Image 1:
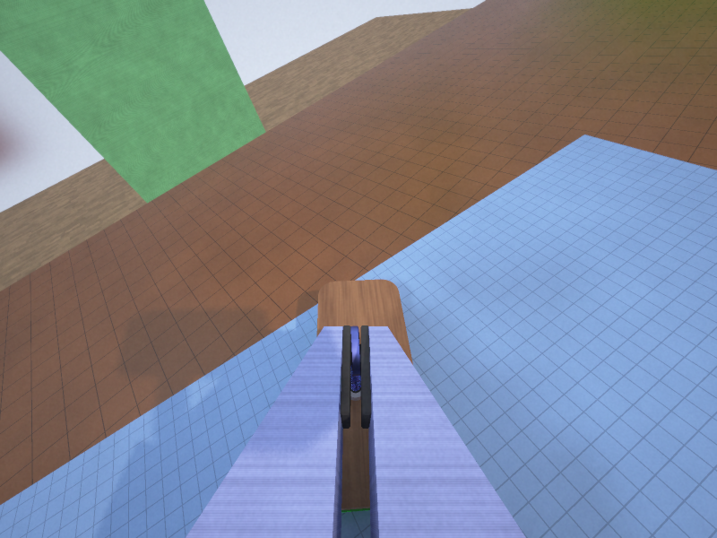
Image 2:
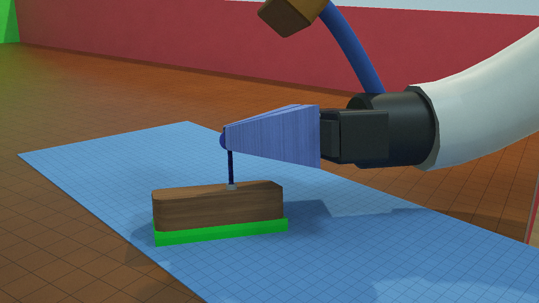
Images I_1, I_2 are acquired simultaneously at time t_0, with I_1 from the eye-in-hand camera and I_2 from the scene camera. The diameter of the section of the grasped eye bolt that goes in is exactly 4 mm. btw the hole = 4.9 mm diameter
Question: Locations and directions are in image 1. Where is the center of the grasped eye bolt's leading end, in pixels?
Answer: [355, 386]
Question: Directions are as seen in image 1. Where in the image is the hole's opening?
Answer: [355, 386]
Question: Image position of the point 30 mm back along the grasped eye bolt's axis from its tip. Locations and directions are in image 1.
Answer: [355, 352]
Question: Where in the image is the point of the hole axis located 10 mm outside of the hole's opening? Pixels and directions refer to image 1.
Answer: [355, 377]
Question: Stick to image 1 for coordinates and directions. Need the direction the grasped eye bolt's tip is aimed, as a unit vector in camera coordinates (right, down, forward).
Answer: [0.00, 0.66, 0.76]
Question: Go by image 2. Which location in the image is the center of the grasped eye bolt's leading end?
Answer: [231, 183]
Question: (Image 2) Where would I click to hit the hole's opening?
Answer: [231, 183]
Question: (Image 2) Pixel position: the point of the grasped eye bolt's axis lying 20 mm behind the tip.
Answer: [230, 156]
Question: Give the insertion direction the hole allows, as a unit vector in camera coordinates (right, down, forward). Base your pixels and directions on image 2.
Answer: [0.03, 0.99, 0.11]
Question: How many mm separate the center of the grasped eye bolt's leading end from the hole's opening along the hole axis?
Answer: 0.2 mm
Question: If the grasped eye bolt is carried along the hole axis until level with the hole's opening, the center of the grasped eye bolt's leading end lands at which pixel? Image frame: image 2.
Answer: [231, 183]
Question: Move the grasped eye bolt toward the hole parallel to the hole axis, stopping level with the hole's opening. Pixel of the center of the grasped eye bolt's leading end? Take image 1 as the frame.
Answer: [355, 386]
